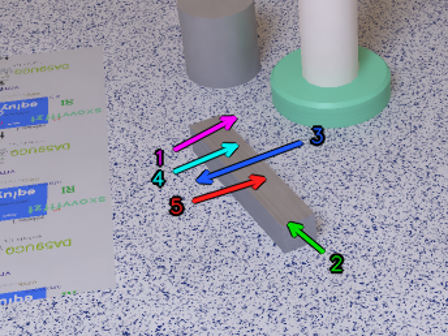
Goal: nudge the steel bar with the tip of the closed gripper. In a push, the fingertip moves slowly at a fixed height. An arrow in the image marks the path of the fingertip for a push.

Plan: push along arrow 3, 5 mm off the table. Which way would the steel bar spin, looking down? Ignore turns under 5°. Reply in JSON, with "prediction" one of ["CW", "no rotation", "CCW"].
{"prediction": "CCW"}
